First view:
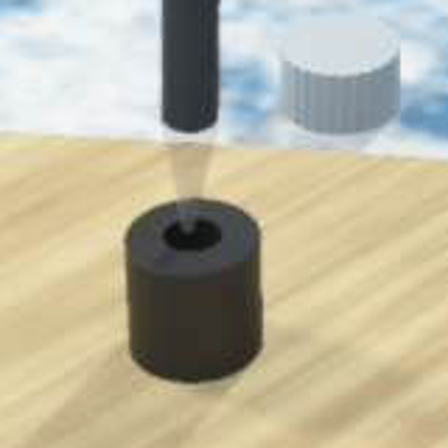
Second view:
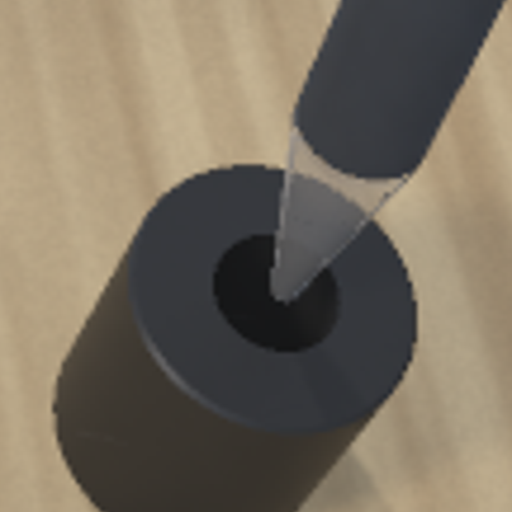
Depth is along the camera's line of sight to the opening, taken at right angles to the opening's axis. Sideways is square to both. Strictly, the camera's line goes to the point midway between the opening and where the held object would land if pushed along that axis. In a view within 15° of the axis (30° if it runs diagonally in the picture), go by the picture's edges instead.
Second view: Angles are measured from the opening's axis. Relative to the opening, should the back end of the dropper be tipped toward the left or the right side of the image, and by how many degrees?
Toward the right side, 5 degrees
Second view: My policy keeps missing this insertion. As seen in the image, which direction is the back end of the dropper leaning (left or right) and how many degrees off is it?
Left, 5 degrees
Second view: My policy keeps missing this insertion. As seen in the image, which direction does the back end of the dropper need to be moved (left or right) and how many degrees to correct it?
Right, 5 degrees
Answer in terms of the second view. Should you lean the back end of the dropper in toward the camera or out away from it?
toward
